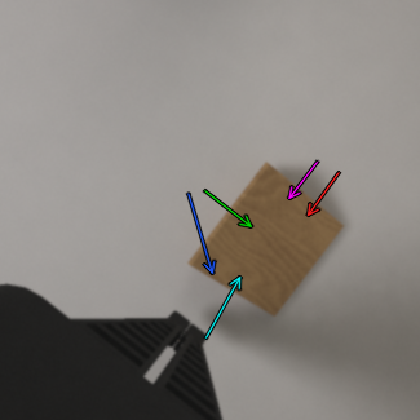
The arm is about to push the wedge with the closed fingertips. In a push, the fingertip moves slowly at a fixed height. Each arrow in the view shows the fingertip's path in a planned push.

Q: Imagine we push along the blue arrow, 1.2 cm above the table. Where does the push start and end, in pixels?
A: From (188, 193) to (212, 272)

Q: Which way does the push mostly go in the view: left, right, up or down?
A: down

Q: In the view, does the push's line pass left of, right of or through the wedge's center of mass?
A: Left of it

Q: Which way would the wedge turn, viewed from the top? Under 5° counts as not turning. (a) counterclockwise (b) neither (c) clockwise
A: a
